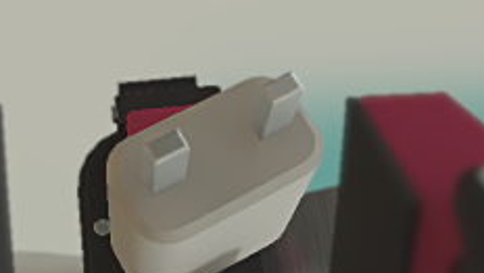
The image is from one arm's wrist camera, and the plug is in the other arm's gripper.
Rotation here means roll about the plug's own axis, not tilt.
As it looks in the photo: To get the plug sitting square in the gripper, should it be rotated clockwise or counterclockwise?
clockwise

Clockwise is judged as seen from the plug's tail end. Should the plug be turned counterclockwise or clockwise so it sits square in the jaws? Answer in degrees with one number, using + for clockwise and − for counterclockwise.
-22.2

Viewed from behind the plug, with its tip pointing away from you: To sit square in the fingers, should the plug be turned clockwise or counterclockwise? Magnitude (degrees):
counterclockwise, 22.2 deg

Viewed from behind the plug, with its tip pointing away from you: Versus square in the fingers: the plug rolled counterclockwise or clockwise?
clockwise
